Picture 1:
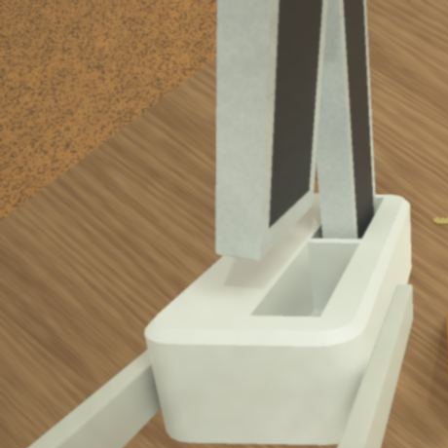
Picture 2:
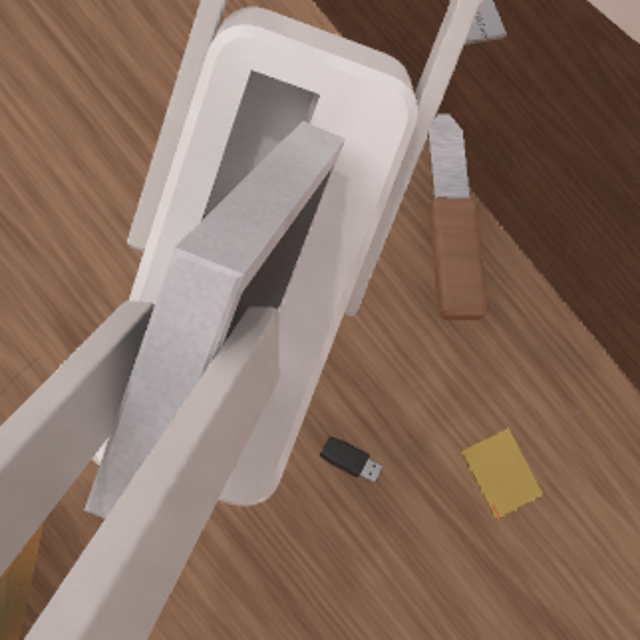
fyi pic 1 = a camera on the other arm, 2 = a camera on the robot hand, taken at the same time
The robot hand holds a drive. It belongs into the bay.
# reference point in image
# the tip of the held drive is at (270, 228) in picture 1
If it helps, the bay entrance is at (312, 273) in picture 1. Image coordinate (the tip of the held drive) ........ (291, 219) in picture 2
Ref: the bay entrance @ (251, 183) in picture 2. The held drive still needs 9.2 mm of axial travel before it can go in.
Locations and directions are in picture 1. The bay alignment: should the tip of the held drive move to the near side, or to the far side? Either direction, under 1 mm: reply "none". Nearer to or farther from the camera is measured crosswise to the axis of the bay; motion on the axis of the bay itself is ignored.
near side
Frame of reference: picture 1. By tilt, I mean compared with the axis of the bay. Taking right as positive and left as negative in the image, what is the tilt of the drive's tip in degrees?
-9°
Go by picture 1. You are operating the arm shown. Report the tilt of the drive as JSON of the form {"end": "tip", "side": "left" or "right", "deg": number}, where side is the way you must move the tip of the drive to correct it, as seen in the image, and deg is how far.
{"end": "tip", "side": "right", "deg": 9}
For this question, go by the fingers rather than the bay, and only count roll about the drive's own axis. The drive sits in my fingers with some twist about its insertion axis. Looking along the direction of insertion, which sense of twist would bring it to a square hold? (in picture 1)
Counterclockwise
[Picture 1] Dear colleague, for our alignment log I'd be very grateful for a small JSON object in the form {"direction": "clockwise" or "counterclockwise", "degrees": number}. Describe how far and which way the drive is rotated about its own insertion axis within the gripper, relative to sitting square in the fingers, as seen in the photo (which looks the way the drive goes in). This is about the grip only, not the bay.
{"direction": "clockwise", "degrees": 20}
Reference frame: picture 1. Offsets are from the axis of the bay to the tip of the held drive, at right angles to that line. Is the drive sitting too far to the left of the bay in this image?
Yes
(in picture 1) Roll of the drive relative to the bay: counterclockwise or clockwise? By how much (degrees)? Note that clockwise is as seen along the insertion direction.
clockwise, 1°
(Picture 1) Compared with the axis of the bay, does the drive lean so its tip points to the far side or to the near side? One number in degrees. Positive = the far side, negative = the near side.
+4
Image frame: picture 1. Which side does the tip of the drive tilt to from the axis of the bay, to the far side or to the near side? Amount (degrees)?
far side, 4°
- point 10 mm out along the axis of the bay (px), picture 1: (308, 226)
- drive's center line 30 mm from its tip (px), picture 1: (277, 71)
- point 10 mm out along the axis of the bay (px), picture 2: (247, 200)
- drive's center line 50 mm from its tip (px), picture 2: (220, 316)
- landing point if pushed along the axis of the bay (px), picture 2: (292, 202)
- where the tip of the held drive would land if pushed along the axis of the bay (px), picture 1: (275, 271)
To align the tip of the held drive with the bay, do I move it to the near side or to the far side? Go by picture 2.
near side
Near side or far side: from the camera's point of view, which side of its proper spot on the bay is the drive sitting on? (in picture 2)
Far side
